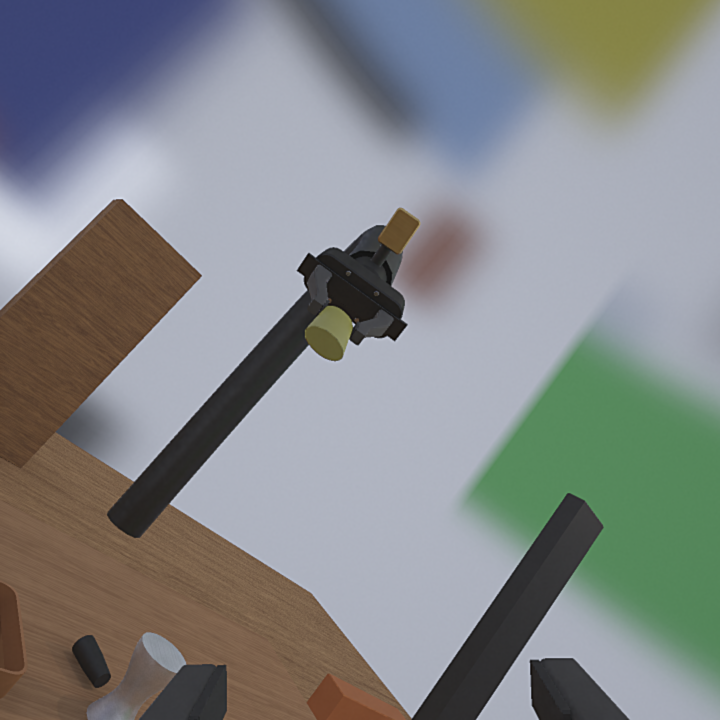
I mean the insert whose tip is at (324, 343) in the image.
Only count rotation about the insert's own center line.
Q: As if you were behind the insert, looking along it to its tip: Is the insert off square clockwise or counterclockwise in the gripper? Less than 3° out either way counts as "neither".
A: counterclockwise
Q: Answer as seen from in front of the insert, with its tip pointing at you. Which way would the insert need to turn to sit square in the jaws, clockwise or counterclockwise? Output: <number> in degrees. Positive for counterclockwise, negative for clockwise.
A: 6
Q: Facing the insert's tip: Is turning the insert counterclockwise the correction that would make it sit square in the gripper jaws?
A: yes
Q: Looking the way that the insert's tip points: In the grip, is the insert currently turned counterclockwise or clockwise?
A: counterclockwise
